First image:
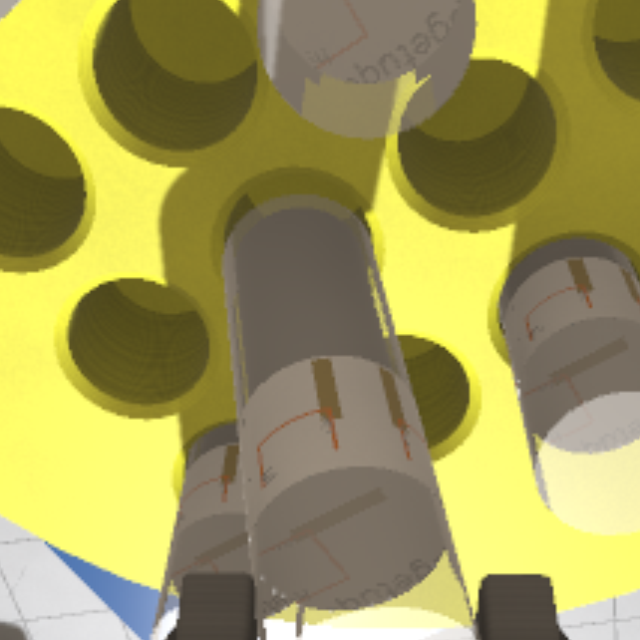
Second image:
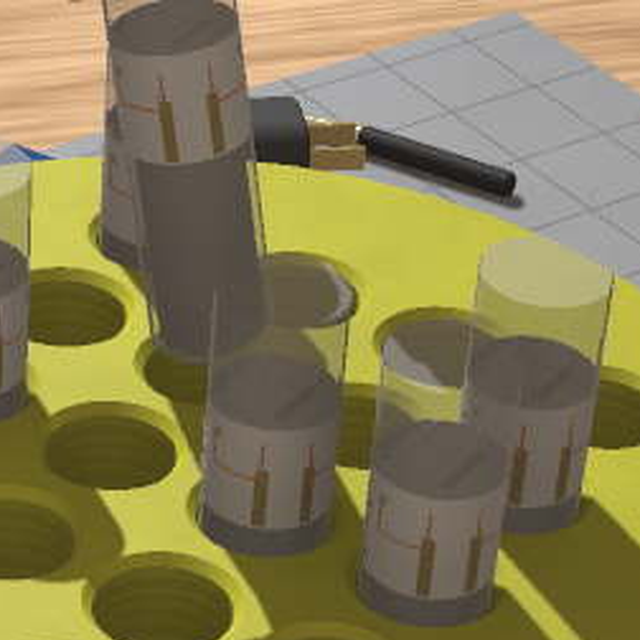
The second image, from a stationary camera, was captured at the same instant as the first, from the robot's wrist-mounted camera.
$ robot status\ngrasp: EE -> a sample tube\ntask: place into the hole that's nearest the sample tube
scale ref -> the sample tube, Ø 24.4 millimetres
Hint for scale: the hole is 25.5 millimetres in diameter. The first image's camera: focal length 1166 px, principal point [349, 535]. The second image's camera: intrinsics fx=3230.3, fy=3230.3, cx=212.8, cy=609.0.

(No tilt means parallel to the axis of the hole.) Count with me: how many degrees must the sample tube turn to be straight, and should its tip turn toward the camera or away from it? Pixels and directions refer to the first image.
6 degrees, away from the camera.
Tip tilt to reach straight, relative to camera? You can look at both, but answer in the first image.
6° away from the camera.
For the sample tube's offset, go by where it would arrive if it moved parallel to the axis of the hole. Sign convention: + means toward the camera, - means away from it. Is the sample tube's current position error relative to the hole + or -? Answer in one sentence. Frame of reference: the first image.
The error is +.
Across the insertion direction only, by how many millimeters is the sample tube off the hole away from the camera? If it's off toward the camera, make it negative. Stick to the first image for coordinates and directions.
-2.3 mm
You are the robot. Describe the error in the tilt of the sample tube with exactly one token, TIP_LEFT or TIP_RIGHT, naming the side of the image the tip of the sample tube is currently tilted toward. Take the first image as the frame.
TIP_LEFT
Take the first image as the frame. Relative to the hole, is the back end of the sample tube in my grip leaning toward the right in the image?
Yes
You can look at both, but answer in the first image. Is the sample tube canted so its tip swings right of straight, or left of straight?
Left
